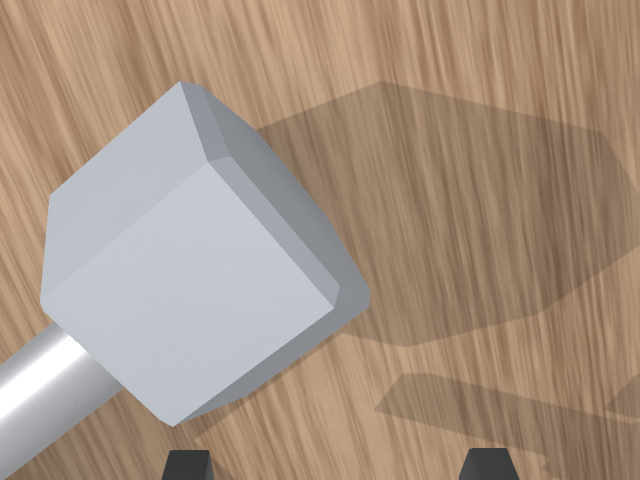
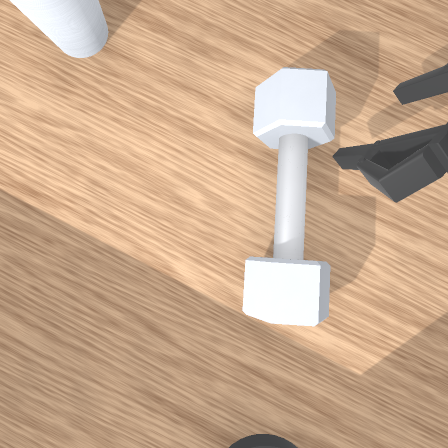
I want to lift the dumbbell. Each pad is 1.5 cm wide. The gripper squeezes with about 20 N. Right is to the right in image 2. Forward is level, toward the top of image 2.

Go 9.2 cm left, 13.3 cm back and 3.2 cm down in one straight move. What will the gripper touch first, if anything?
The dumbbell
